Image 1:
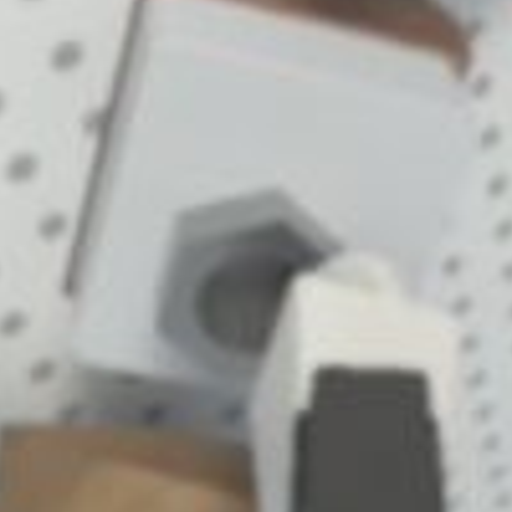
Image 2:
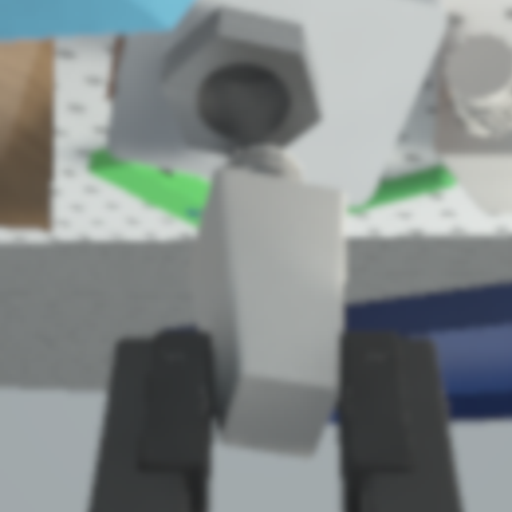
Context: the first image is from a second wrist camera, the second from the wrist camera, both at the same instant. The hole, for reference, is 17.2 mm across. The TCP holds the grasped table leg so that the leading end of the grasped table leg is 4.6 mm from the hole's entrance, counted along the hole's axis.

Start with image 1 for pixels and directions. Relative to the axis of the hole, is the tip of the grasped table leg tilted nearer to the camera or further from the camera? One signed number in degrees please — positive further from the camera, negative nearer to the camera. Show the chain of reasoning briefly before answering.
If it were straight, the grasped table leg would be seen about 35° from end-on
It's seen about 31° from end-on
Its rear end leans 35 - 31 = 4° nearer to the camera, so its tip points further from the camera
=> 4

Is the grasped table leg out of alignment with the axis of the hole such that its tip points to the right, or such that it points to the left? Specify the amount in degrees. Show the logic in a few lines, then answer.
Tip at (356, 301)
10 mm back along its center line: (355, 338)
If it were straight, that would be at (366, 341)
The difference has a component of 9.8 px to the left
At about 7.25 px/mm, that's 9.8 / 7.25 = 1.4 mm
Its rear end leans asin(1.4 / 10) = 8° that way, so its tip points to the right
=> right, 8 degrees
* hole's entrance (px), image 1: (254, 305)
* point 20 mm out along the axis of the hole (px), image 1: (266, 387)
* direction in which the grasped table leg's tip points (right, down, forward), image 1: [0.01, -0.57, 0.82]
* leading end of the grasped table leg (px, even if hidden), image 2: (261, 180)
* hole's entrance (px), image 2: (243, 102)
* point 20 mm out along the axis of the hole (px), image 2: (240, 175)
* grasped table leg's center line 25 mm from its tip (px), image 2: (267, 260)
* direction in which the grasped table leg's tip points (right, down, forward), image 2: [-0.05, -0.60, 0.80]
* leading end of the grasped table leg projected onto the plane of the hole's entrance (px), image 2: (261, 164)
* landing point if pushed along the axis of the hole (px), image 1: (352, 283)
